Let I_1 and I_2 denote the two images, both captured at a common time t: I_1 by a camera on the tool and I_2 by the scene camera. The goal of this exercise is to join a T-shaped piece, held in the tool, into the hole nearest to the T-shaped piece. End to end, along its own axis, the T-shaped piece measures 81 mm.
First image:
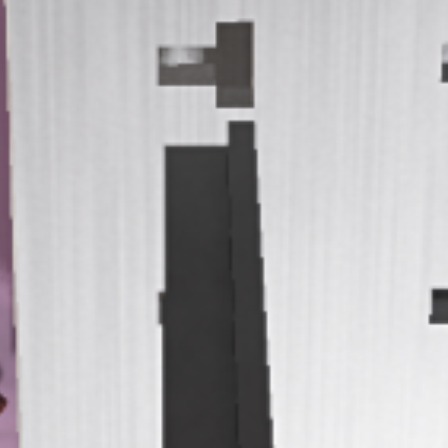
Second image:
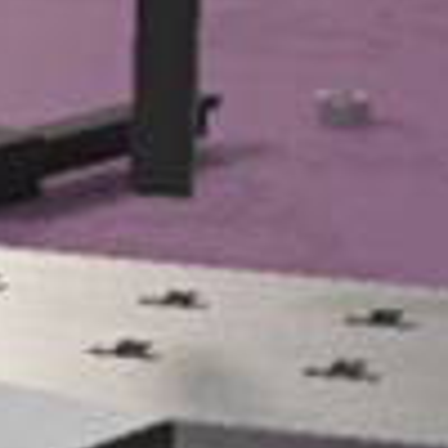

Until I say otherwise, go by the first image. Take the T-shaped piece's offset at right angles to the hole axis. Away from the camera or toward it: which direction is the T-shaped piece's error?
Away from the camera.

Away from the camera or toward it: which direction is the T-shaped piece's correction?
Toward the camera.

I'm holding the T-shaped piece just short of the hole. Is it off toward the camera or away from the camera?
It's off away from the camera.
